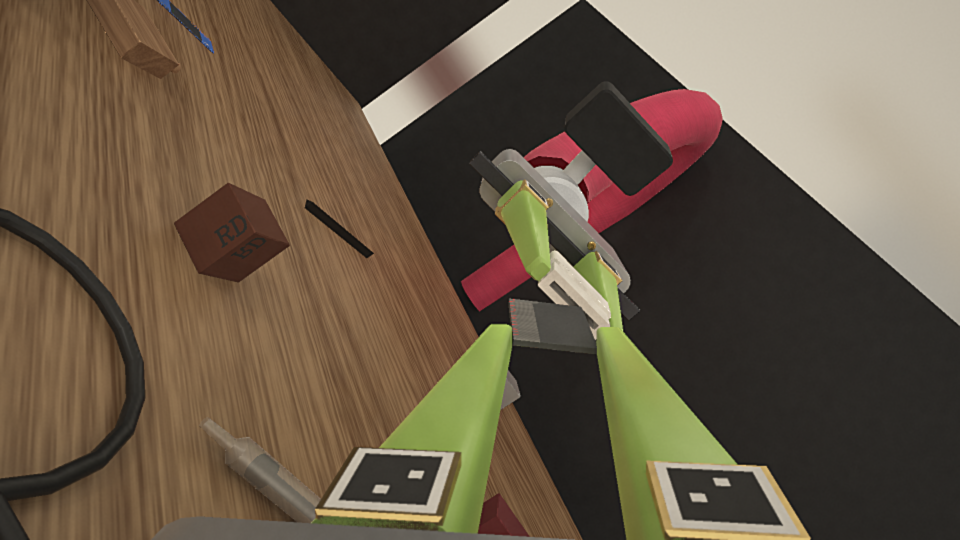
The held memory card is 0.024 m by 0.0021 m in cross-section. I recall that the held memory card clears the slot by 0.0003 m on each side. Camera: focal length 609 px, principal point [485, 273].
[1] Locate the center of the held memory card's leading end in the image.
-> [544, 305]

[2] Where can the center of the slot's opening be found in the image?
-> [574, 305]

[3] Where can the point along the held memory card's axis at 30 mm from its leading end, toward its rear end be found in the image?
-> [554, 343]

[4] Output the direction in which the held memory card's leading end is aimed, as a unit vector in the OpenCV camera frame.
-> [0.00, -0.31, 0.95]

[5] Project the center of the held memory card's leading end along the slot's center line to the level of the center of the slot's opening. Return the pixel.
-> [546, 282]

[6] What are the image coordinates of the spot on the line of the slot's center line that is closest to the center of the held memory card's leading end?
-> [576, 331]

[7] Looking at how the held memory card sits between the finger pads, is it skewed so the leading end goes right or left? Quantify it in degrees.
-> left, 6°

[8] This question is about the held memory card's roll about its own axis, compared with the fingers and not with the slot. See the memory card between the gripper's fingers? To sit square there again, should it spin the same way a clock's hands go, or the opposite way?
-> It should spin the opposite way to a clock's hands, by 8°.

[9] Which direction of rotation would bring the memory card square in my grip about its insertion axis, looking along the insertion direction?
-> Counterclockwise

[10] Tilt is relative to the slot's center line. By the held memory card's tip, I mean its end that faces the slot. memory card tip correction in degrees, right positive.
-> 6

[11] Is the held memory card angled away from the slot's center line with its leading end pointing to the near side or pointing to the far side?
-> near side

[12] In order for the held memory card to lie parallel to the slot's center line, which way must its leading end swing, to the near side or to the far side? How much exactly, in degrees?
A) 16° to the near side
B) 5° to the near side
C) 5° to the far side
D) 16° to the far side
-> C

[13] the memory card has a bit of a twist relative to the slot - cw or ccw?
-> ccw

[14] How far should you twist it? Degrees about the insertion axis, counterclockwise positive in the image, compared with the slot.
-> -37

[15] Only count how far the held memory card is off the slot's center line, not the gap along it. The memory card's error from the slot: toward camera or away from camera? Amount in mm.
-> Toward camera, 9.0 mm.

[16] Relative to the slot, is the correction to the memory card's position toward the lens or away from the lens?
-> Away from the lens
